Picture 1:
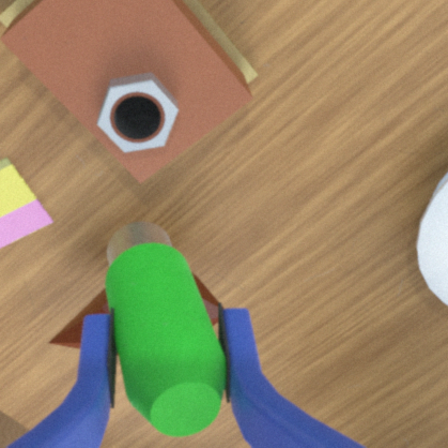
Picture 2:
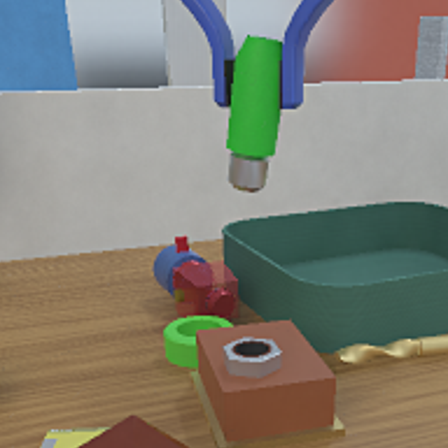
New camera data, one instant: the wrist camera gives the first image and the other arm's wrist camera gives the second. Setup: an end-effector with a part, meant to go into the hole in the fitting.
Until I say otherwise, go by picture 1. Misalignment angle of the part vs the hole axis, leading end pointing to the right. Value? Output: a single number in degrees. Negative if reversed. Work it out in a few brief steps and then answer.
Leading end at [137, 244]
50 mm back along its center line: [185, 407]
If it were straight, that would be at [134, 414]
The difference has a component of 50.5 px to the right
At about 6.06 px/mm, that's 50.5 / 6.06 = 8.3 mm
Its rear end leans asin(8.3 / 50) = 10° that way, so its leading end points to the left
Answer: -10
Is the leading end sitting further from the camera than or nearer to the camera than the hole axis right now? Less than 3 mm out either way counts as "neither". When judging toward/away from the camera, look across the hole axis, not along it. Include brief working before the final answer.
Picture 1: leading end at [137, 244], hole at [137, 117]
Picture 2: leading end at [245, 188], hole at [251, 348]
Let g be the gap along the axis, d the offset away from picture 1's camera, and s the offset to the right in picture 1
s ≈ 0.7 mm
In picture 1 it looks 29.1 mm out along the axis: 0.39 g + 0.92 d = 29.1
In picture 2 it looks 61.8 mm out along the axis: 0.91 g - 0.37 d - 0.2 s = 61.8
Solving: g = 69.0 mm, d = 2.4 mm
Answer: neither
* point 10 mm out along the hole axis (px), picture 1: [137, 130]
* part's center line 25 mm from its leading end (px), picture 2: [254, 118]
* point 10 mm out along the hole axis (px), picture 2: [251, 327]
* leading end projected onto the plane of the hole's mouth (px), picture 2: [250, 351]
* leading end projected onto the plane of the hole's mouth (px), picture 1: [139, 124]
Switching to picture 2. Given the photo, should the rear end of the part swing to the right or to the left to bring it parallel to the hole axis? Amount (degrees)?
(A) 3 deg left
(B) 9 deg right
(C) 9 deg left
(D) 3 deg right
C
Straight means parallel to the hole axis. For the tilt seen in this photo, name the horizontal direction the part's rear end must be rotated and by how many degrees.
Left, 9°
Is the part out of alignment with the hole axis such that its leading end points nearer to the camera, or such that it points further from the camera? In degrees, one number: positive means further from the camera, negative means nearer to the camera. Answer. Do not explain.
4
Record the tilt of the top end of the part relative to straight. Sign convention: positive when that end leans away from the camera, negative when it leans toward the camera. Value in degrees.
-4°
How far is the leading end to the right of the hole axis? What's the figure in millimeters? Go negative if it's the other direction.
-0.4
